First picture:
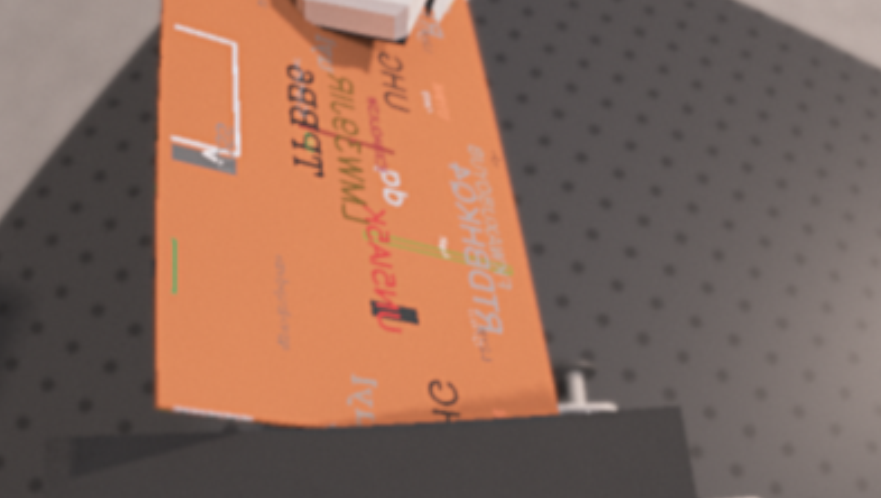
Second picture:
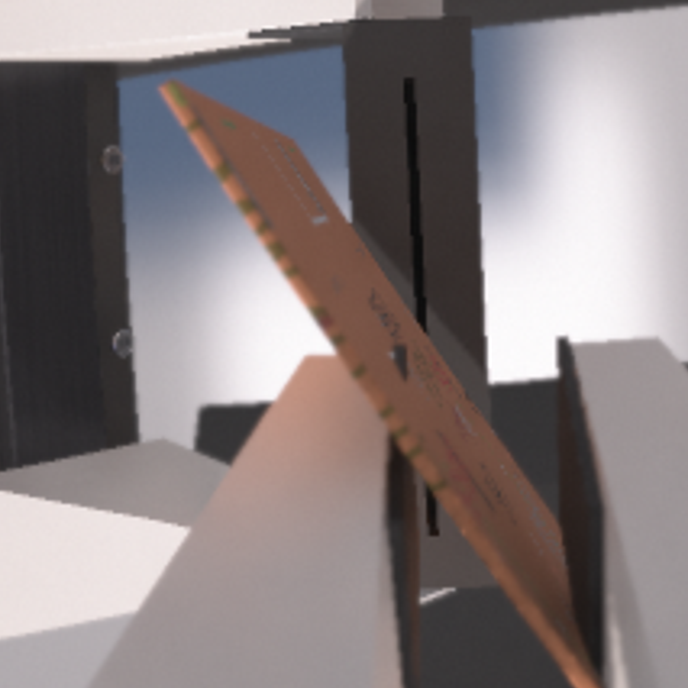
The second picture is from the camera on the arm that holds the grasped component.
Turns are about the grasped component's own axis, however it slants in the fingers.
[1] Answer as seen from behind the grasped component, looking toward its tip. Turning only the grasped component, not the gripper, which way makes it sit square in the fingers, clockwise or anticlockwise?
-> clockwise
